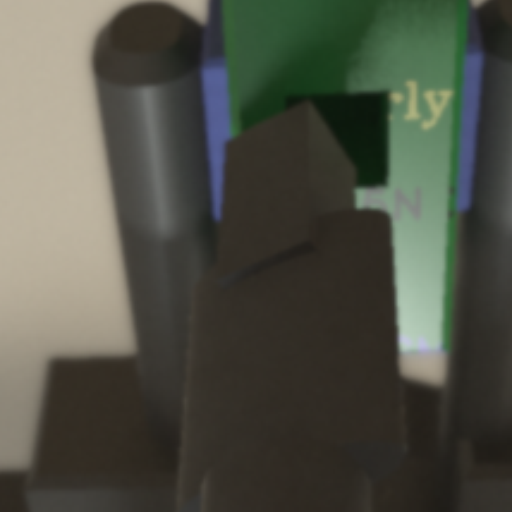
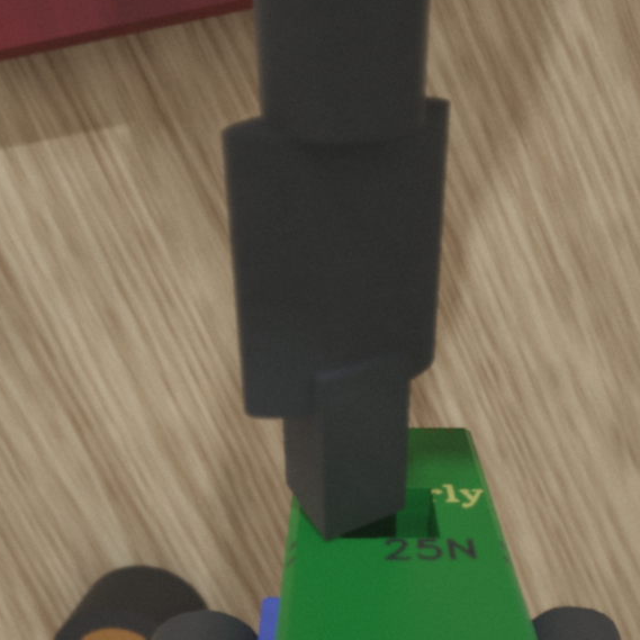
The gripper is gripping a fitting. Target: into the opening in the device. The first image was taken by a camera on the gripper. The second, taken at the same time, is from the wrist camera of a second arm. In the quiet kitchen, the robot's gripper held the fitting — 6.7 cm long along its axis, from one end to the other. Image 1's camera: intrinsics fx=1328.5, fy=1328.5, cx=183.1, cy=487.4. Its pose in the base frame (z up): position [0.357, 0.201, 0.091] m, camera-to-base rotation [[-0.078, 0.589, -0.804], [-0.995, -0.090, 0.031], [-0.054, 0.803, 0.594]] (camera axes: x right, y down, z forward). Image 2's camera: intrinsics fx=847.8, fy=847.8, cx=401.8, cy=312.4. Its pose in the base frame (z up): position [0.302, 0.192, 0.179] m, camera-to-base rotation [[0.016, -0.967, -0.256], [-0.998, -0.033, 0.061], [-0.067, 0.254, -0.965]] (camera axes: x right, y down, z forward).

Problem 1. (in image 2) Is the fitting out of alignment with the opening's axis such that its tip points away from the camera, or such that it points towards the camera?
away

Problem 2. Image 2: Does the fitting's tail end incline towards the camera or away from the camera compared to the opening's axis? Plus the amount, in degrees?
towards, 13°

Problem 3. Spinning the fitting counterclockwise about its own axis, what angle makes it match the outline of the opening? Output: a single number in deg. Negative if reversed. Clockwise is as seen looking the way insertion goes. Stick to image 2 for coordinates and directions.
-28

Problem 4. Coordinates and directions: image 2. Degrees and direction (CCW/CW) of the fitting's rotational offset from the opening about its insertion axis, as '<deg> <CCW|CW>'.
28 CCW

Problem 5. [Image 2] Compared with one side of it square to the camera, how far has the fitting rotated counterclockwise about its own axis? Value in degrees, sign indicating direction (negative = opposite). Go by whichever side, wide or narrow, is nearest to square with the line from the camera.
28

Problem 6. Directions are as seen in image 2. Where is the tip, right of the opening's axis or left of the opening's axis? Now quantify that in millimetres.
left, 3.1 mm
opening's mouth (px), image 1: (337, 142)
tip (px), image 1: (290, 152)
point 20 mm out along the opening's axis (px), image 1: (348, 300)
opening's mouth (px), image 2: (388, 511)
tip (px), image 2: (344, 498)
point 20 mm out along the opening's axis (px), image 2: (396, 236)
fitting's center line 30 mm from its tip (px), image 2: (342, 72)
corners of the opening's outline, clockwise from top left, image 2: (340, 488), (431, 488), (440, 538), (340, 538)
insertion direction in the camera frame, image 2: [-0.03, 0.95, 0.30]
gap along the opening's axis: 1.1 mm
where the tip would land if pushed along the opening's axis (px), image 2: (344, 512)
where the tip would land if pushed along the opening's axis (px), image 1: (290, 145)
